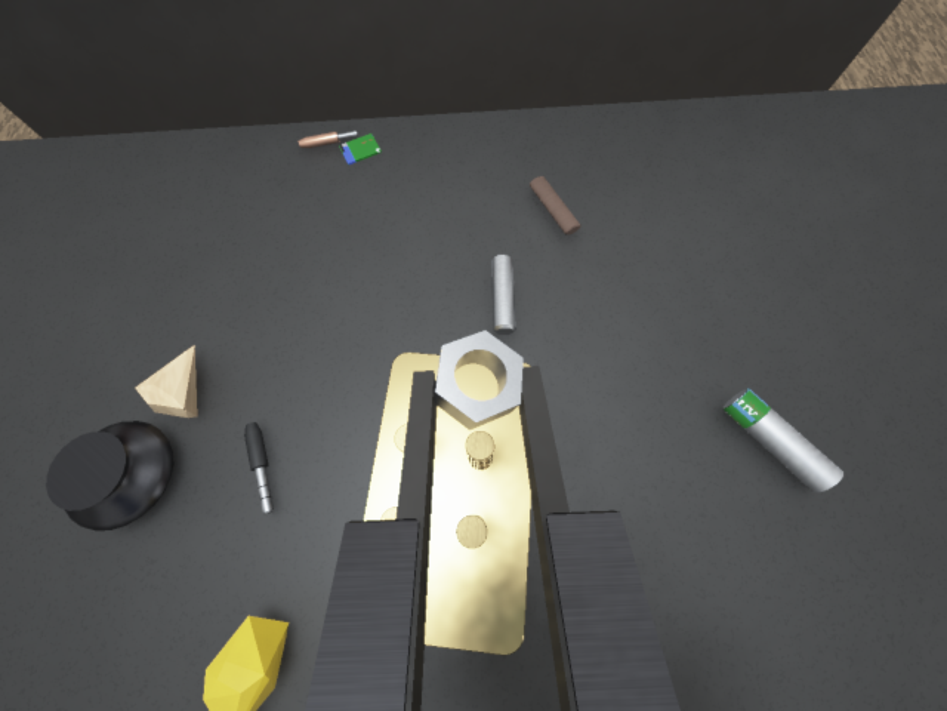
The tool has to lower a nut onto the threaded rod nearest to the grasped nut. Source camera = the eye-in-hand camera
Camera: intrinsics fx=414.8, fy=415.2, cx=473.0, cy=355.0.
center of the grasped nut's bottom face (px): (474, 386)
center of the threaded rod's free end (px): (479, 445)
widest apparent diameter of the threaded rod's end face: 28 px
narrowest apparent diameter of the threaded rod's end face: 27 px
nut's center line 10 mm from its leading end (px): (479, 377)
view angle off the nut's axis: 18.4°
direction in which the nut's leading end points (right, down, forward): [-0.15, 0.35, 0.93]
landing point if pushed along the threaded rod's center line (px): (477, 434)
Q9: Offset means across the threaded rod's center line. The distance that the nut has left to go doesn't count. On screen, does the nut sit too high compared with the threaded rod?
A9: Yes
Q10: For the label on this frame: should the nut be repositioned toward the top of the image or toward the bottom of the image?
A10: Bottom
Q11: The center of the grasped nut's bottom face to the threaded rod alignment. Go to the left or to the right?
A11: right
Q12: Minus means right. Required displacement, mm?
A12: -1.4 mm
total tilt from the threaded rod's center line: 9.8°
